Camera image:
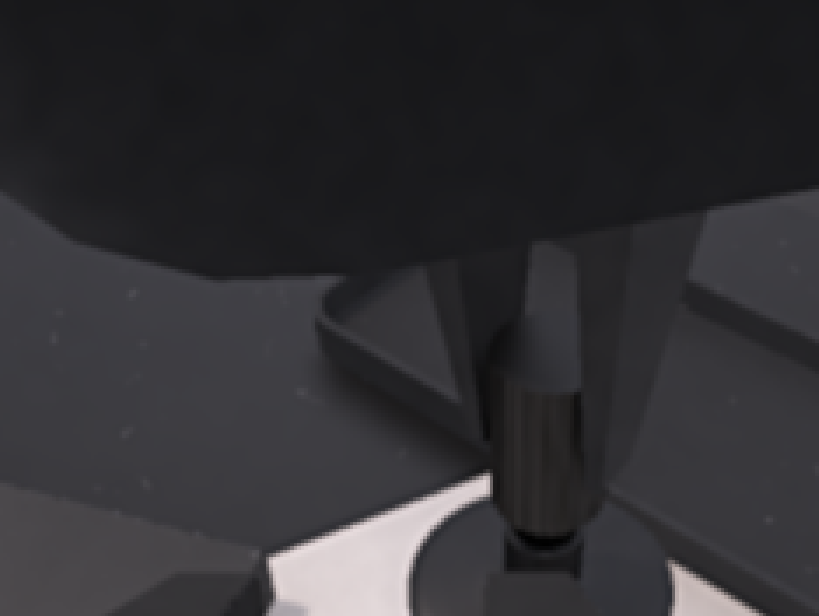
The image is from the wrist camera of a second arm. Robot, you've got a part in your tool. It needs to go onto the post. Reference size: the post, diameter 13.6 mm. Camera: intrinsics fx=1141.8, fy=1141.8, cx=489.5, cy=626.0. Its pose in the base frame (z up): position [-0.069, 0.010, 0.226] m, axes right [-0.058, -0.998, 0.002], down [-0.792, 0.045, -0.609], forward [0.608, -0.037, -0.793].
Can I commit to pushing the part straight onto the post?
Yes. It's lined up and straight, so guide it straight on.
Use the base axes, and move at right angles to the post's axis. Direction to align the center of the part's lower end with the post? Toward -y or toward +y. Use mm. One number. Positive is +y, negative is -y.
+0.2
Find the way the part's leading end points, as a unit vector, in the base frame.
[-0.01, -0.01, -1.00]
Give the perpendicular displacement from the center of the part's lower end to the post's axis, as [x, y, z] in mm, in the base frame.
[0.1, 0.2, 0.0]
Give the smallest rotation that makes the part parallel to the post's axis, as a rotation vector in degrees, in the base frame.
[1, -1, 0]
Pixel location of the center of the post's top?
(544, 523)
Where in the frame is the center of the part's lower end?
(548, 492)
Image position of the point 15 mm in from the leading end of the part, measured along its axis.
(551, 421)
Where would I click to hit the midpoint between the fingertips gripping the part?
(548, 453)
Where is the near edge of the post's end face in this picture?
(543, 554)
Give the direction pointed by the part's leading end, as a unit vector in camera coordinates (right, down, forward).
[0.01, 0.62, 0.79]
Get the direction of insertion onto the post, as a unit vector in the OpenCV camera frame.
[0.00, 0.61, 0.79]
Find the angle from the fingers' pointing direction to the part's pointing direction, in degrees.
0 deg
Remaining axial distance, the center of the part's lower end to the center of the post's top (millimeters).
7.5 mm
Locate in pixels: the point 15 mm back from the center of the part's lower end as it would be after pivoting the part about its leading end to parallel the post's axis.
(552, 422)
